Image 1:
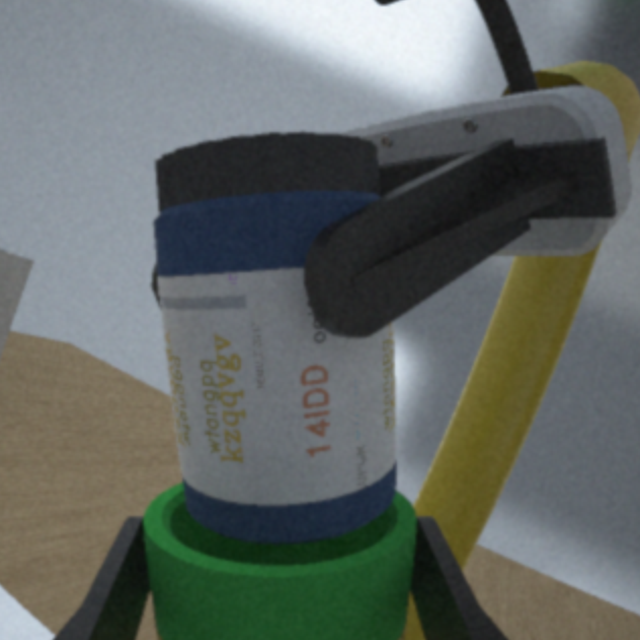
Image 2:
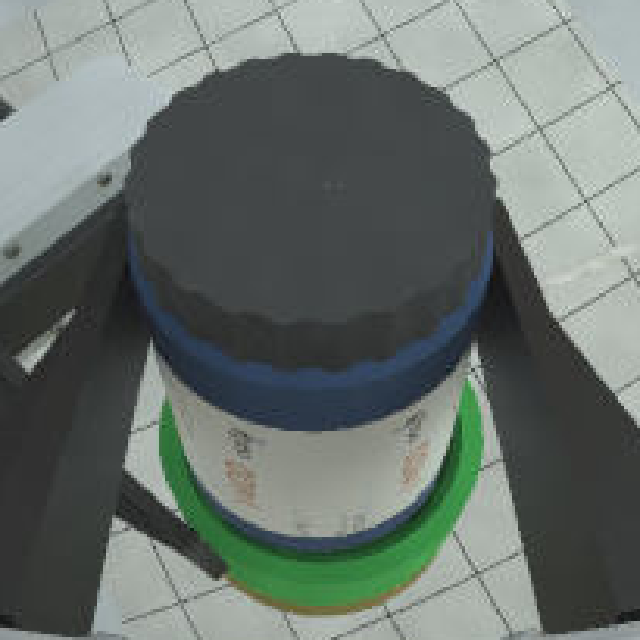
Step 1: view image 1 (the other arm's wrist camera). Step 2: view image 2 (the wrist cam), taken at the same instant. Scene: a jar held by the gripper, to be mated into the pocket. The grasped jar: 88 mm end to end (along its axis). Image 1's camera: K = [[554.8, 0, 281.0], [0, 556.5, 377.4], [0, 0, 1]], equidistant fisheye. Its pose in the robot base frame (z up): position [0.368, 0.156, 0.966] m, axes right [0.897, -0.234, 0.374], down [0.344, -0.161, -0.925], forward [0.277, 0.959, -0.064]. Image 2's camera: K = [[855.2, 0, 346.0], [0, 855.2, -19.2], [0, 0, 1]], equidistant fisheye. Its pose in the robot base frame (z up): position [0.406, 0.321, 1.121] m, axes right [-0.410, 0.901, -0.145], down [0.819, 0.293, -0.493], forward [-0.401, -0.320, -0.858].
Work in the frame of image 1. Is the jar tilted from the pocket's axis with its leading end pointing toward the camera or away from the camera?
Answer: away
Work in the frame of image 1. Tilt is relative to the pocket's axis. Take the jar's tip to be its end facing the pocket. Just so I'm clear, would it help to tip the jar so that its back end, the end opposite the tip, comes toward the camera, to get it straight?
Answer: No
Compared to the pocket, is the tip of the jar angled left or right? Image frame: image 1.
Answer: Right.
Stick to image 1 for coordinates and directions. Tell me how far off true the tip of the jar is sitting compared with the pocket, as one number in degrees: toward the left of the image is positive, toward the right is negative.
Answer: -4°
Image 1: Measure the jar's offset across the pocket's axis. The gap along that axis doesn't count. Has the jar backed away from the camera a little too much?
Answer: Yes
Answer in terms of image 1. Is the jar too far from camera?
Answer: Yes
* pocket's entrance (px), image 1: [279, 509]
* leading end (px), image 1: [291, 495]
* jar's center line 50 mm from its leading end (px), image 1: [277, 307]
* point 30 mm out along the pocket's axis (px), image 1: [279, 399]
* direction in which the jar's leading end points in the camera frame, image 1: [0.07, 0.97, 0.23]
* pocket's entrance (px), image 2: [321, 430]
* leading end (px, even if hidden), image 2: [316, 436]
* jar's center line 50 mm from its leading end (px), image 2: [312, 314]
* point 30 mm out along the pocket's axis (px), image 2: [321, 377]
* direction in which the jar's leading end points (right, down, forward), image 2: [-0.02, 0.83, 0.56]
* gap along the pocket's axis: 0.0036 m
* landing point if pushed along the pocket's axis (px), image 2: [316, 442]
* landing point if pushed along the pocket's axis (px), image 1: [291, 507]
